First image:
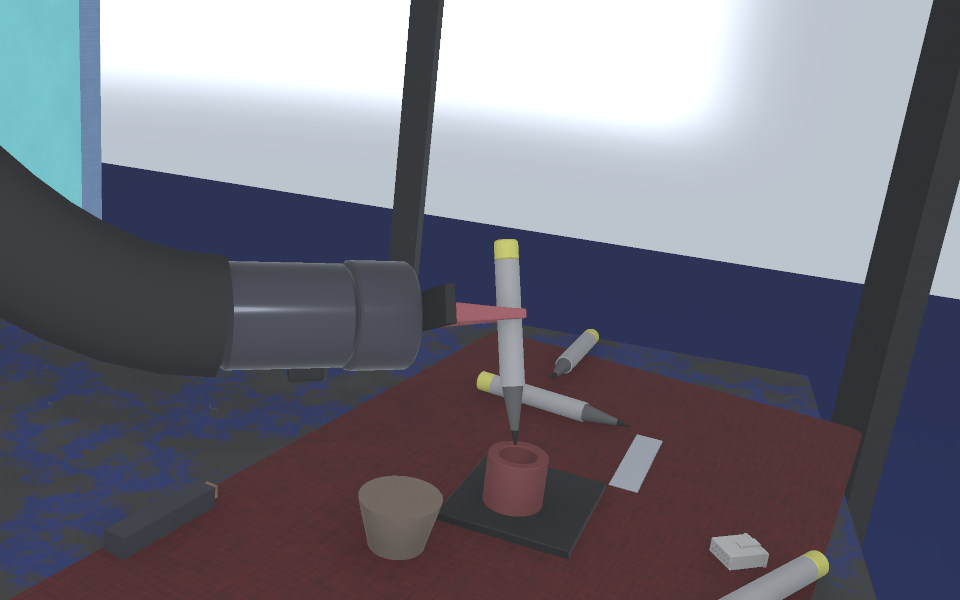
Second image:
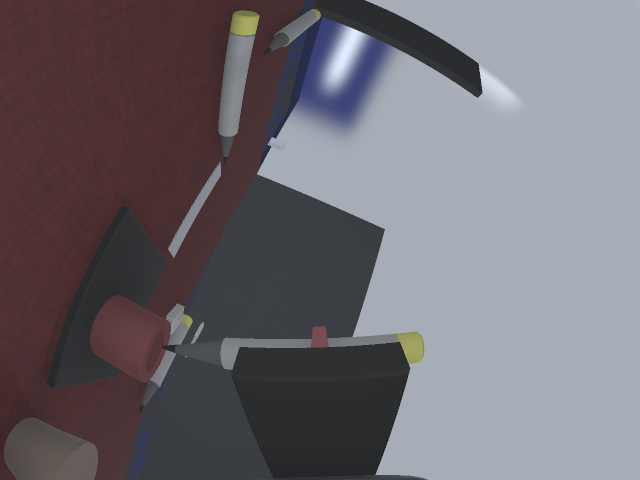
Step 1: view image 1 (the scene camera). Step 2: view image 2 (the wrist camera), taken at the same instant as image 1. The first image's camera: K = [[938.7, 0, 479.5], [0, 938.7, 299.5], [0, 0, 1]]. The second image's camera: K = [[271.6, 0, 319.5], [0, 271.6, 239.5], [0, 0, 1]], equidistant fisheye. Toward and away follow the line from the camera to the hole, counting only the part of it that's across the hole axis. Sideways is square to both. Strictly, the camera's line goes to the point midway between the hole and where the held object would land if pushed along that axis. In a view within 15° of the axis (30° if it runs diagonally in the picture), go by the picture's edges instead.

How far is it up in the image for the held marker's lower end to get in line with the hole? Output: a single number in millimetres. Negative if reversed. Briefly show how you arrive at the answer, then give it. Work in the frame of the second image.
Leading end at [162, 347], hole at [156, 352]
Gap along the axis ≈ 3.1 mm
Pushed straight in, it lands at [157, 344]
Its miss has a component of 7.1 px up in the image
Scale that way ≈ 1.85 px/mm
Offset = 7.1 / 1.85 = 3.8 mm
Final answer: -3.8
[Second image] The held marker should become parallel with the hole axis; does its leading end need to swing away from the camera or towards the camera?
towards
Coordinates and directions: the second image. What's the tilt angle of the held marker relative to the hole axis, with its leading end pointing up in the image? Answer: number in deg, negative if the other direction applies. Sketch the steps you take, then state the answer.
Leading end at [162, 347]
50 mm back along its center line: [256, 354]
If it were straight, that would be at [253, 385]
The difference has a component of 27.8 px up in the image
At about 2.0 px/mm, that's 27.8 / 2.0 = 13.9 mm
Its back end leans asin(13.9 / 50) = 16° that way, so its leading end points down in the image
Final answer: -16
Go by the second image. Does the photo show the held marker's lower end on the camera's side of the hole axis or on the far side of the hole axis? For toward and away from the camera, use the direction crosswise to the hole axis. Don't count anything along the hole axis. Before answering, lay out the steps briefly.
The second image: leading end at [162, 347], hole at [156, 352]
The first image: leading end at [515, 445], hole at [518, 454]
Let g be the gap along the axis, d the offset away from the second image's camera, and s the offset downward in the second image
s ≈ -3.8 mm
In the second image it looks 1.8 mm out along the axis: 0.96 g + 0.26 d = 1.8
In the first image it looks -2.7 mm across the axis (right is positive): 0.92 d - 0.4 s = -2.7
Solving: g = 3.1 mm, d = -4.6 mm
Final answer: camera's side
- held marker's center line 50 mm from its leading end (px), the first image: [511, 362]
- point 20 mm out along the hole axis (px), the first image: [522, 424]
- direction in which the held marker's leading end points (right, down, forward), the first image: [0.04, 0.99, -0.11]
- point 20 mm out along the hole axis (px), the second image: [190, 368]
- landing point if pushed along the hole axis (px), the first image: [514, 449]
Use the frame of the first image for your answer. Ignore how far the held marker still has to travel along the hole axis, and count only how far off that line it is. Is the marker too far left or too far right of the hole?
left
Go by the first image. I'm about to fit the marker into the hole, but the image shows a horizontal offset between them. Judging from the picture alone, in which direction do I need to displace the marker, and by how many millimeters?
Right, 2.7 mm.
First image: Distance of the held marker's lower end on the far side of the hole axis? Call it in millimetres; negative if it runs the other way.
5.3
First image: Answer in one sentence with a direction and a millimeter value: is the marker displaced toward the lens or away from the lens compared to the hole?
It is displaced 5.3 mm away from the lens.
